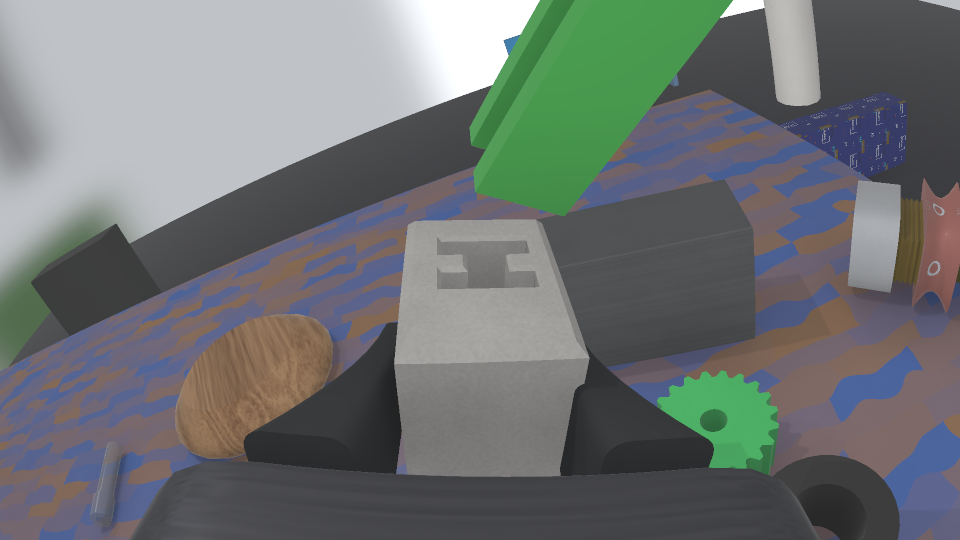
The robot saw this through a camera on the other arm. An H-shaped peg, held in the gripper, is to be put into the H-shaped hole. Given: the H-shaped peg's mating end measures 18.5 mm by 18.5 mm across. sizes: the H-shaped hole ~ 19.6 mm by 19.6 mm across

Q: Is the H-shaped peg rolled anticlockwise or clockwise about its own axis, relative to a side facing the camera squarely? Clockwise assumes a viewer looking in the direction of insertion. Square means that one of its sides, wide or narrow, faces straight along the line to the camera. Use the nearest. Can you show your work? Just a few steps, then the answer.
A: Across its tip, its midline runs from [473, 160] to [552, 183]
Square to the camera, that would run from [477, 148] to [551, 196]
So it's rolled about 28° anticlockwise
=> Anticlockwise
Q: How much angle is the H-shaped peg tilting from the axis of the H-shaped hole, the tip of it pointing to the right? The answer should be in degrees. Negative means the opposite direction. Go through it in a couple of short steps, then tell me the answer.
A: Tip at [514, 172]
30 mm back along its center line: [594, 50]
If it were straight, that would be at [521, 17]
The difference has a component of 70.3 px to the right
At about 5.87 px/mm, that's 70.3 / 5.87 = 12.0 mm
Its tail end leans asin(12.0 / 30) = 24° that way, so its tip points to the left
=> -24
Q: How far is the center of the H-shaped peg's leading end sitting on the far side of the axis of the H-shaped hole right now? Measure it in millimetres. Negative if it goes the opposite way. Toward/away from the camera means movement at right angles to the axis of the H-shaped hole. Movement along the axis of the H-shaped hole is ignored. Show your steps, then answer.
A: Tip at [514, 172], H-shaped hole at [487, 259]
Gap along the axis ≈ 19.9 mm
Pushed straight in, it lands at [509, 259]
Its miss has a component of 0.9 px further from the camera
Scale that way ≈ 2.43 px/mm
Offset = 0.9 / 2.43 = 0.4 mm
=> +0.4
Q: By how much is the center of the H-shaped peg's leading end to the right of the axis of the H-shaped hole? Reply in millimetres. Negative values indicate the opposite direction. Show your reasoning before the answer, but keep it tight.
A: Tip at [514, 172], H-shaped hole at [487, 259]
Gap along the axis ≈ 19.9 mm
Pushed straight in, it lands at [509, 259]
Its miss has a component of 22.1 px to the right
Scale that way ≈ 4.71 px/mm
Offset = 22.1 / 4.71 = 4.7 mm
=> +4.7
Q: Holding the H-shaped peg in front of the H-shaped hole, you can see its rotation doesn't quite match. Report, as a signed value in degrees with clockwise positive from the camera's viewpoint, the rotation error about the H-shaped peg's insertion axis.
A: -5 degrees
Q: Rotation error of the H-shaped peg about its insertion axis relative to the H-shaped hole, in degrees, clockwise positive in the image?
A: -5
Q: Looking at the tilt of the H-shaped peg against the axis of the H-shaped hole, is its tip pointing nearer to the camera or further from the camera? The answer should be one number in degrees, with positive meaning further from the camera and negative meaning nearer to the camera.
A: +18
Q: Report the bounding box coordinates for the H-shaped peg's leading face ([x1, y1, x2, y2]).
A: [472, 132, 557, 214]
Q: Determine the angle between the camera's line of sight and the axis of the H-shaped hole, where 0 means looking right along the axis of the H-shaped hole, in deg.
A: 59°
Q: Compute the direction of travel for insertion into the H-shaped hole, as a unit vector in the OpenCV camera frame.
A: [-0.02, 0.85, 0.53]
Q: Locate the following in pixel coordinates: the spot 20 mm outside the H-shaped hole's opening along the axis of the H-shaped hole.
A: [490, 171]
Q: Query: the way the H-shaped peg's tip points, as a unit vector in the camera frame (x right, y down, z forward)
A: [-0.40, 0.57, 0.72]
